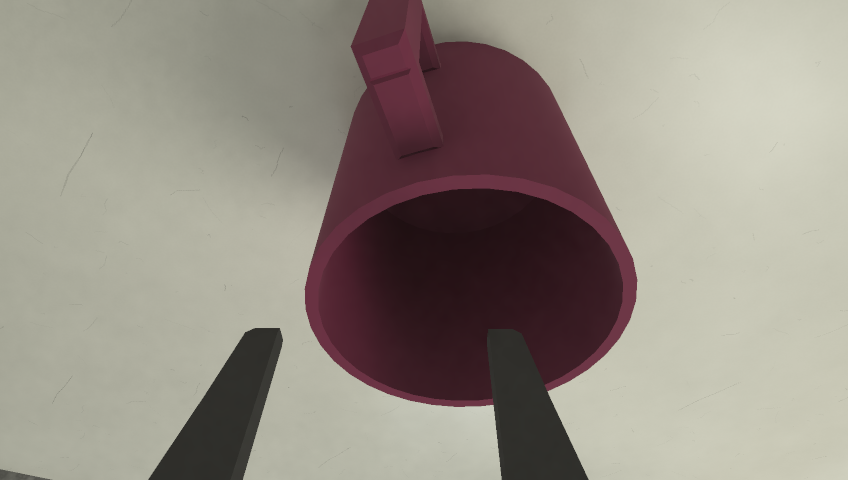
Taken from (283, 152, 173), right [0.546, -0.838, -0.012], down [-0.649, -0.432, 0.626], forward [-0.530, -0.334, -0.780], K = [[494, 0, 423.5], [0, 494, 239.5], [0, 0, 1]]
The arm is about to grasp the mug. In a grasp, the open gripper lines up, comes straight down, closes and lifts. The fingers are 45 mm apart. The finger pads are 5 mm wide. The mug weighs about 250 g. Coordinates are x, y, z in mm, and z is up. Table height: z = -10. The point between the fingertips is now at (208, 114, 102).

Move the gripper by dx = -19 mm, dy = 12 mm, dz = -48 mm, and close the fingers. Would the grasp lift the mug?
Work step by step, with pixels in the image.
Open fingertips: (258, 233) and (404, 233)
Their height above the table: 64 mm
Way in: clear.
The fingers overlap it by 27 mm from their tips.
Width at the pads: 3 mm
Once gripped, the pads press on it head-on.
Weight: about 250 g
Center of mass: (455, 189), 40 mm horizontally from the middle of where it's gripped
The pads can hold that.
Answer: Yes.

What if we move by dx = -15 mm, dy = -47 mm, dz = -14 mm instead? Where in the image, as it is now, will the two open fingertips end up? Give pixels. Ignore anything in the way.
(424, 385) and (580, 387)

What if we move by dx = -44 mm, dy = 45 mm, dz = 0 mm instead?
(29, 365) and (219, 366)
